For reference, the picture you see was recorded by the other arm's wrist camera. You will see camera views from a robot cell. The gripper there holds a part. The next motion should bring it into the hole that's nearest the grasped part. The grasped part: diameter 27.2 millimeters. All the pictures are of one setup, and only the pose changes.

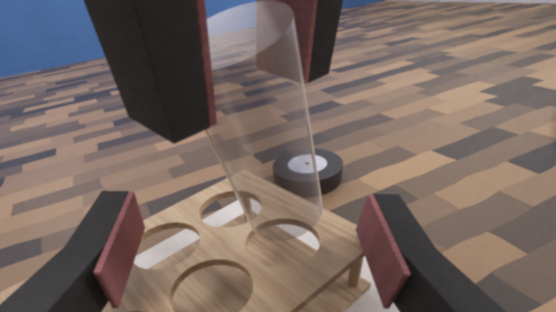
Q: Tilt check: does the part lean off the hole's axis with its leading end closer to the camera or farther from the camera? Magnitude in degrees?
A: 14° farther

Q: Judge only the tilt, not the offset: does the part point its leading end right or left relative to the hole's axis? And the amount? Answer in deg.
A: 10° right

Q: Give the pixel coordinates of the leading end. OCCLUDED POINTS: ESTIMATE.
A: [284, 211]

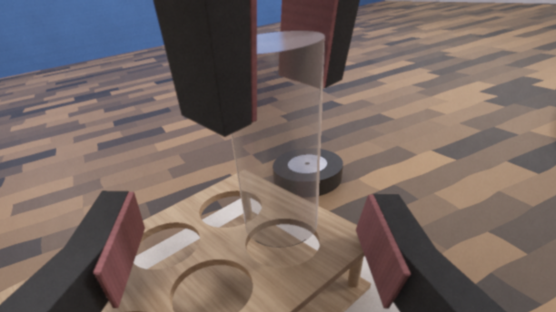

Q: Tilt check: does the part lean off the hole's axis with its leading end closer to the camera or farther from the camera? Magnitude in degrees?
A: 0°

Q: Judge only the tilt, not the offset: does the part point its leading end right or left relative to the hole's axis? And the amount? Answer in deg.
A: 0°

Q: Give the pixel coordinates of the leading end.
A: [281, 225]

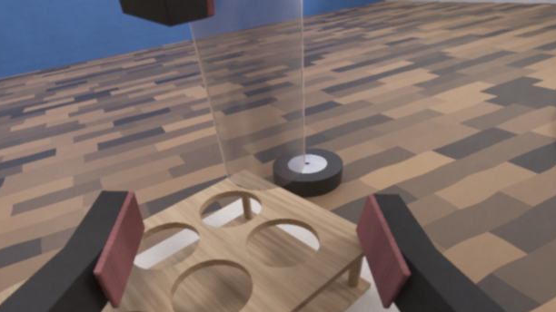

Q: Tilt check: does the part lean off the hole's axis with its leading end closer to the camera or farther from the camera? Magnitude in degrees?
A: 7° farther

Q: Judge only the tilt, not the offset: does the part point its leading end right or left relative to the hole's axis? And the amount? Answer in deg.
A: 2° right

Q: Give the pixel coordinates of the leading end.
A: [265, 167]

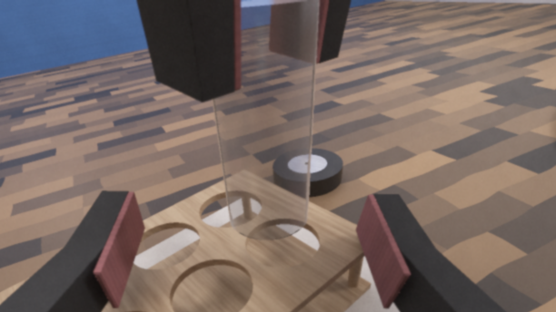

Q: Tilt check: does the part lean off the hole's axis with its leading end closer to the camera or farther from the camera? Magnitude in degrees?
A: 2° closer

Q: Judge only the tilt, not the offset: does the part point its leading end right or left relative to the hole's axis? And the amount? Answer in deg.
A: 2° left

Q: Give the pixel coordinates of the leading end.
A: [268, 217]

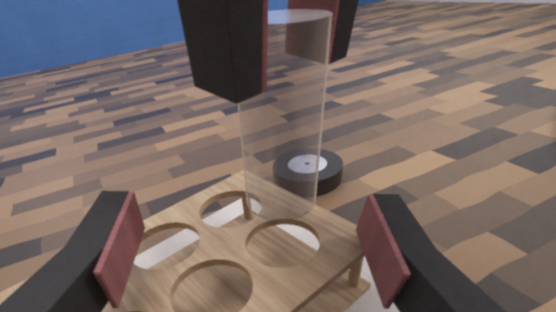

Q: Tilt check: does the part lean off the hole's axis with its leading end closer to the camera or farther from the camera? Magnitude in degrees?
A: 0°

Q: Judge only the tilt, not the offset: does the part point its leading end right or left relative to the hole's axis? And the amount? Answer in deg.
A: 3° left

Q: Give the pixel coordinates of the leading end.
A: [280, 201]

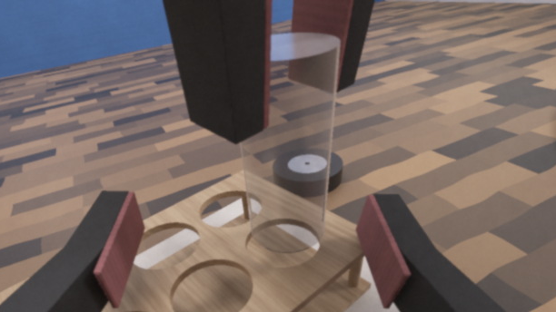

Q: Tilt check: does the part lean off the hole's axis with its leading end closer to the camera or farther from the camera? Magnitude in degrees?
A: 2° farther

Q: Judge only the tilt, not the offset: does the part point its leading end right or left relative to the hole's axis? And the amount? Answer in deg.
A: 1° left

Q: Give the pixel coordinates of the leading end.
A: [287, 229]

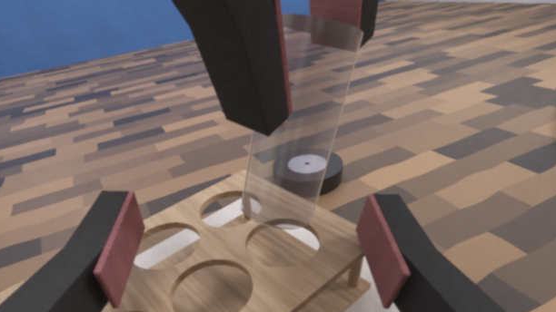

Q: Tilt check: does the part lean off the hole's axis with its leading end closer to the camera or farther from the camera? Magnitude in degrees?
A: 15° closer

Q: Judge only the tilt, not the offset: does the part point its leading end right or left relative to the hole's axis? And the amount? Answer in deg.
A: 15° left

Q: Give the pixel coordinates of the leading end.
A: [275, 215]

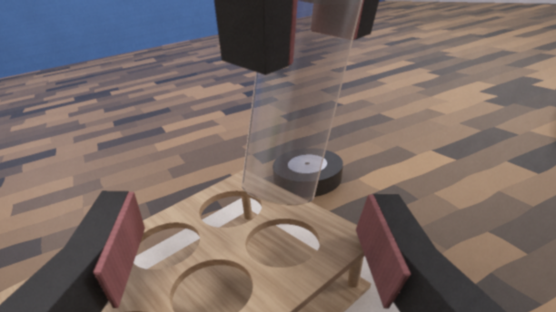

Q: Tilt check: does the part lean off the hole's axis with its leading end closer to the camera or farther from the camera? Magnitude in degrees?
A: 14° closer

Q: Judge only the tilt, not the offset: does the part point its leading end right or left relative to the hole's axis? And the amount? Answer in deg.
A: 14° left

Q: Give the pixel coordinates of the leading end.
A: [277, 193]
